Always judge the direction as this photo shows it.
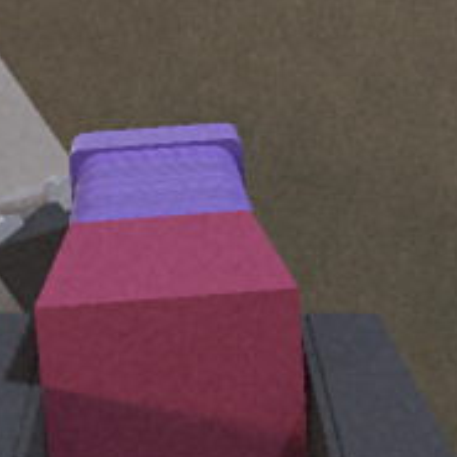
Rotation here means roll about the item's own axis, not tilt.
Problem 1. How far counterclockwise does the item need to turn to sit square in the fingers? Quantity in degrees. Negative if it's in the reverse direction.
-4.0
